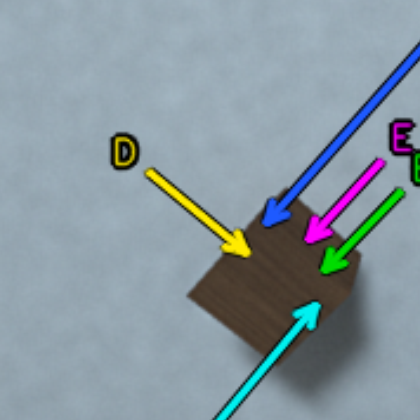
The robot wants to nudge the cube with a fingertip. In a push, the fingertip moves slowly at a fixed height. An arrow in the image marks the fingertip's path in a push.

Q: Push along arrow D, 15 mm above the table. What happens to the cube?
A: It slides along with almost no turn.
